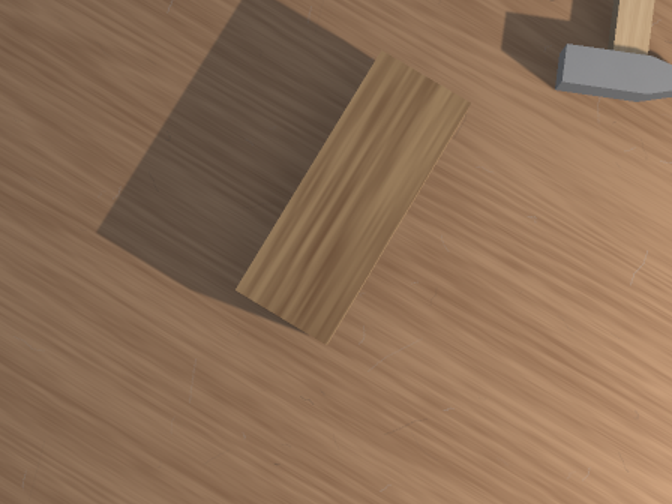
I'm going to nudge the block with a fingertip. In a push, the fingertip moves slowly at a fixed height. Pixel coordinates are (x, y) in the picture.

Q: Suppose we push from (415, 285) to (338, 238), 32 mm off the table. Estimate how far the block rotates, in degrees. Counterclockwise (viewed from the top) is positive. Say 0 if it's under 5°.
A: -21
